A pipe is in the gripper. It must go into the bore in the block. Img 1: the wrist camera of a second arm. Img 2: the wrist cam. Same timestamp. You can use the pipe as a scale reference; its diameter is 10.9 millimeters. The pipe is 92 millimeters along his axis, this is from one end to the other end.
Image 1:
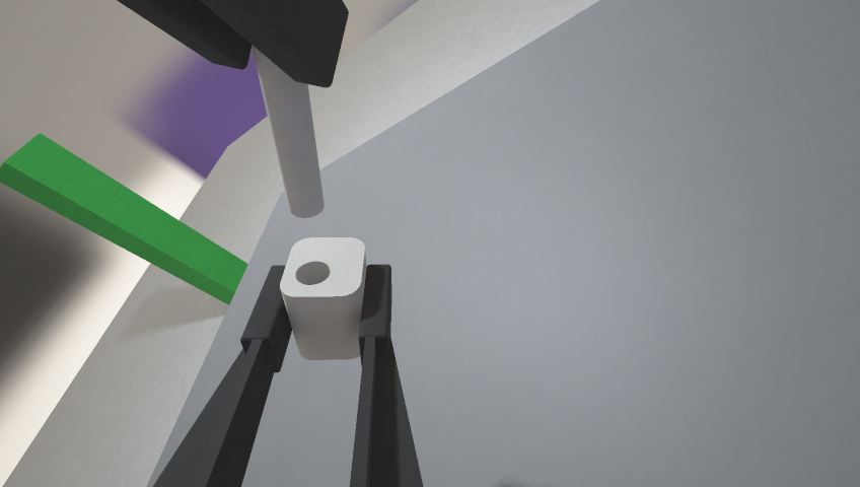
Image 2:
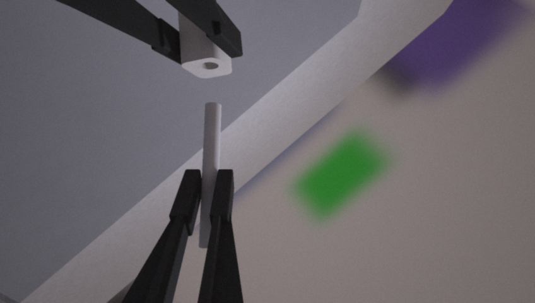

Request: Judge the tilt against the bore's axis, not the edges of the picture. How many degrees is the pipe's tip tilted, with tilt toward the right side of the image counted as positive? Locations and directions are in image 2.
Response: 6°

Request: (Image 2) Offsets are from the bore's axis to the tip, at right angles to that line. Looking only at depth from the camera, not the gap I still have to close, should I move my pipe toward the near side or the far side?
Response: Toward the near side.

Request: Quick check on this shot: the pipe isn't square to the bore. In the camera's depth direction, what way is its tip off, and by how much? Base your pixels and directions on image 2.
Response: Away from the camera, 6°

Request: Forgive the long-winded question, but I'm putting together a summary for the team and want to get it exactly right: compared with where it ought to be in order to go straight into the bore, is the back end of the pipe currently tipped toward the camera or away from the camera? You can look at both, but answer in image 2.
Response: Toward
